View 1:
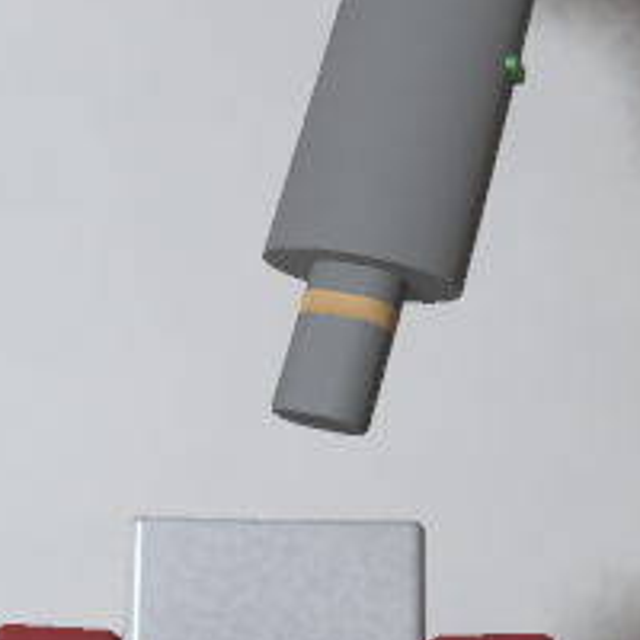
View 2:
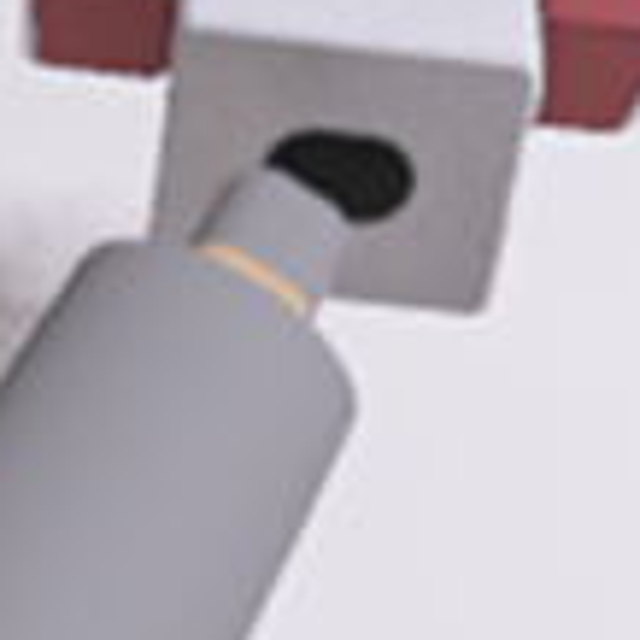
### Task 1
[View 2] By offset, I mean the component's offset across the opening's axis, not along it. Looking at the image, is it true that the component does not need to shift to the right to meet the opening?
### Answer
No
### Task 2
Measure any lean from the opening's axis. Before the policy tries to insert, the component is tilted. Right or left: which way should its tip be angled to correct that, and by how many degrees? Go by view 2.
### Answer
Left, 15 degrees
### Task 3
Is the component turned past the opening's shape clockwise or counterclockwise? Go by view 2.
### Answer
clockwise
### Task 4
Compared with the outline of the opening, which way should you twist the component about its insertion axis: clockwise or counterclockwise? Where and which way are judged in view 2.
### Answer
Twist it counterclockwise.
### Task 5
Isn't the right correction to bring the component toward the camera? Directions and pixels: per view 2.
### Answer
No
